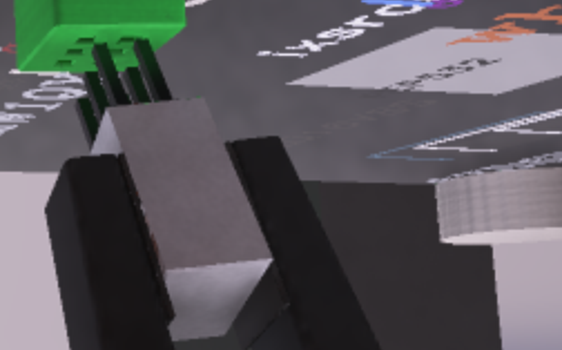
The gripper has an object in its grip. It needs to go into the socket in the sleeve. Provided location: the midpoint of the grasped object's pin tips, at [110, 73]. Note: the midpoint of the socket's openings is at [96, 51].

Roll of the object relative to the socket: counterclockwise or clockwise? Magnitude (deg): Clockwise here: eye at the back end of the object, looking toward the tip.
0 deg
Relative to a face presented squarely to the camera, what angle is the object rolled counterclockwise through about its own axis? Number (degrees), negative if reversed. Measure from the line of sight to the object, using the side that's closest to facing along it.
-25
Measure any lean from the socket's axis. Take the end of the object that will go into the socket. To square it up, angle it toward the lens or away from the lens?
Toward the lens
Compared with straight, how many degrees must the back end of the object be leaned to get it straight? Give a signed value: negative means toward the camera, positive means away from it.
+24°
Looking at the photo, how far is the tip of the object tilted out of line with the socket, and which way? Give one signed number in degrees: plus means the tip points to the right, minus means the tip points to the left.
-13°
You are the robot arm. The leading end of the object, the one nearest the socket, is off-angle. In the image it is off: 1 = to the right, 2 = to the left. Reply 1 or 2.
2
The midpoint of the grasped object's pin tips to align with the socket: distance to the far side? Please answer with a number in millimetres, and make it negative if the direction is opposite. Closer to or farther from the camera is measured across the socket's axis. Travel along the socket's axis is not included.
0.6
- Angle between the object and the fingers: 6 deg
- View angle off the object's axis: 53 deg
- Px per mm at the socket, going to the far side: 2.1
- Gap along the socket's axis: 3.1 mm
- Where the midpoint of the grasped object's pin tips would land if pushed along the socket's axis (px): [108, 49]
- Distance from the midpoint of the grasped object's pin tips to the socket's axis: 1.6 mm
